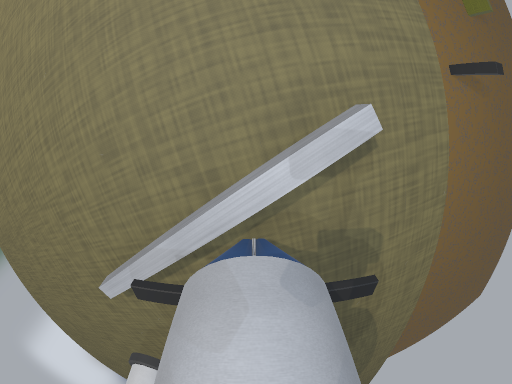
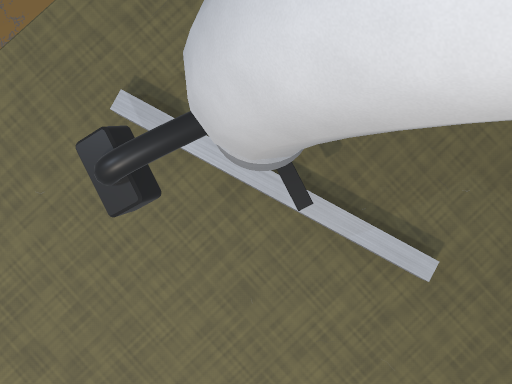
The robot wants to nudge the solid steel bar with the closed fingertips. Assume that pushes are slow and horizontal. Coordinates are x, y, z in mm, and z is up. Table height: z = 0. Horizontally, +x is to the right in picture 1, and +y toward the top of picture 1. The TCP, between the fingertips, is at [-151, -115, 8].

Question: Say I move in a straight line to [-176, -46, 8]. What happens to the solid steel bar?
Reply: It slides, and turns counterclockwise by about 25° (seen from above).
